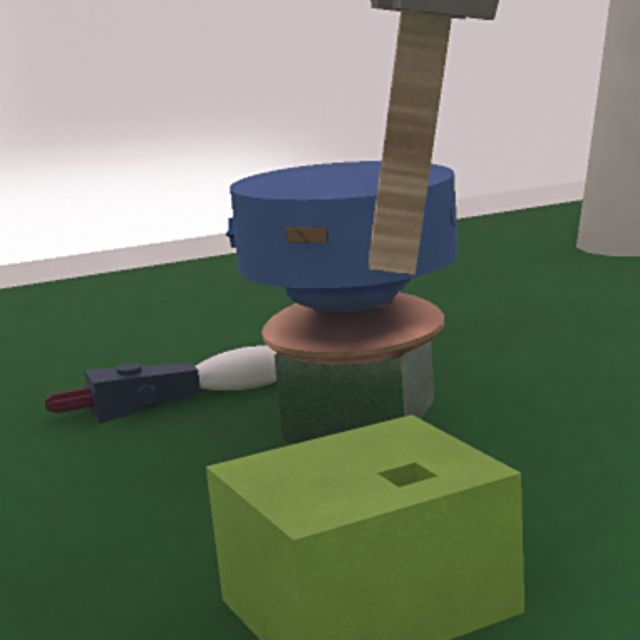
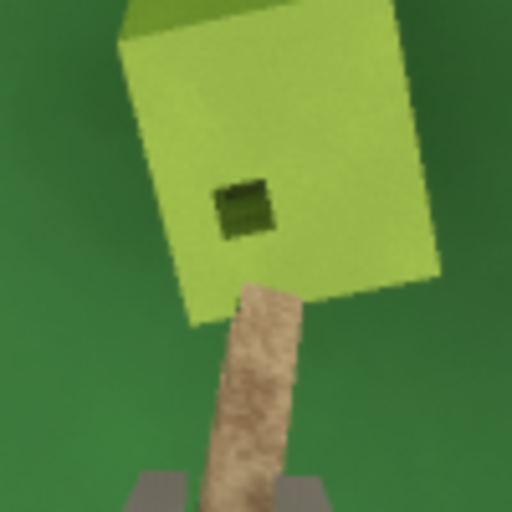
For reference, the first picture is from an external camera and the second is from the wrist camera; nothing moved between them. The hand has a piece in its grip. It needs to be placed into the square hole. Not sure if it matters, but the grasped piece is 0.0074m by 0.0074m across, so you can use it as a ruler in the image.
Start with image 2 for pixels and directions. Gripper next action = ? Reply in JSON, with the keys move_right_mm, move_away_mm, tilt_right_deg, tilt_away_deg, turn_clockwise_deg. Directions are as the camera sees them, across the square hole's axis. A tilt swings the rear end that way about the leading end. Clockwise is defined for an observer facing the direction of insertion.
{"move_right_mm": -3.1, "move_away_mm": -0.4, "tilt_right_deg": 5, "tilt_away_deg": -10, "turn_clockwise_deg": -28}
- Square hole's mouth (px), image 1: [407, 474]
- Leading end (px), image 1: [391, 266]
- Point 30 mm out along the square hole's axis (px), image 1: [396, 303]
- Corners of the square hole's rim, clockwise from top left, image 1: [376, 473], [415, 462], [438, 476], [398, 487]
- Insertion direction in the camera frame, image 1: [0.04, 0.94, 0.35]
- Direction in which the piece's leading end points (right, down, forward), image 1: [-0.15, 0.92, 0.36]
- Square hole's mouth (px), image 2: [244, 209]
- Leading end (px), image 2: [266, 312]
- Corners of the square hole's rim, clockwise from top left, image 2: [211, 189], [265, 178], [276, 229], [223, 240]
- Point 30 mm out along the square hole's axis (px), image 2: [241, 292]
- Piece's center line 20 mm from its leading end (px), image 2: [251, 410]
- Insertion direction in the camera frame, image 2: [0.01, -0.48, 0.88]
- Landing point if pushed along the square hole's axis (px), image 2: [265, 212]
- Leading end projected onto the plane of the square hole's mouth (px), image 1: [404, 467]
